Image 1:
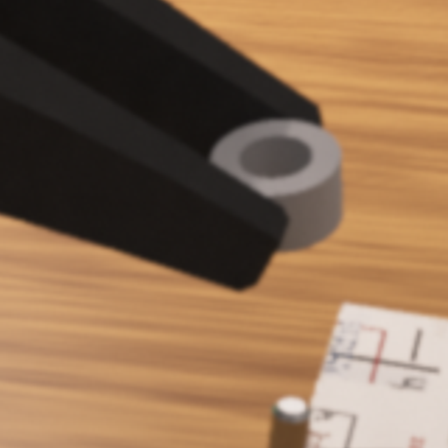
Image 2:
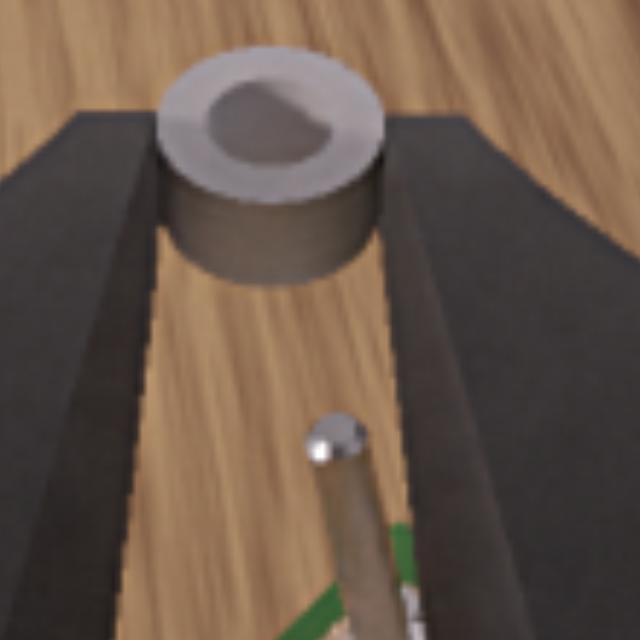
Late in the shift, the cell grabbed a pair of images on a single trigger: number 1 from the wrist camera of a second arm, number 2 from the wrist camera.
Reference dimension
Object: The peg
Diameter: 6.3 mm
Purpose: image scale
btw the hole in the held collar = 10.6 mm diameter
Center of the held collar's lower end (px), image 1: (280, 216)
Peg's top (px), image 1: (292, 405)
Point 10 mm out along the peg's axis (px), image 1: (297, 350)
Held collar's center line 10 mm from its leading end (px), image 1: (275, 158)
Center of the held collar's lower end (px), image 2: (270, 209)
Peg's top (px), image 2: (334, 429)
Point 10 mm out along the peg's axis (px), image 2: (317, 354)
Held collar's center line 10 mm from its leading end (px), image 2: (270, 124)
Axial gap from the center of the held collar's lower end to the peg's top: 31.8 mm
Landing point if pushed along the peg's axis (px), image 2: (330, 466)
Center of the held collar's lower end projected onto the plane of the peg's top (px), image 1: (262, 398)
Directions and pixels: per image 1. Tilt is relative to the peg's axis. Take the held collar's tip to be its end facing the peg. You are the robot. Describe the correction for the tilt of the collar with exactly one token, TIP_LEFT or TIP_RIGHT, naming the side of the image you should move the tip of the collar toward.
TIP_LEFT
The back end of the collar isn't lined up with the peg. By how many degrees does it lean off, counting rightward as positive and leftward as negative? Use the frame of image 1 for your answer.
-8°
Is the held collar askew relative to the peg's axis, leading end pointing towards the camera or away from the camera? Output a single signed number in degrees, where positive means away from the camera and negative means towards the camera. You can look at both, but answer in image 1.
9
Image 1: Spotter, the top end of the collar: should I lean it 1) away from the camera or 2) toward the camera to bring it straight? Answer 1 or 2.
1
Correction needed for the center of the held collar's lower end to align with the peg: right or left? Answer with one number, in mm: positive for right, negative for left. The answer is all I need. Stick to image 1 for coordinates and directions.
4.7
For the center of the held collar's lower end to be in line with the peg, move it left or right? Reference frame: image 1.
Right
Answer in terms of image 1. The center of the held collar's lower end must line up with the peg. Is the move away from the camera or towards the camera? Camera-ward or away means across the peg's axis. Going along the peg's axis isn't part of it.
Towards
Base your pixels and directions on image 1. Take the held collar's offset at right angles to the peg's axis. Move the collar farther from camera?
No
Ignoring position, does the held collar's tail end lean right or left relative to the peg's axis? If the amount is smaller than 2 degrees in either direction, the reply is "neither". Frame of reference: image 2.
Right
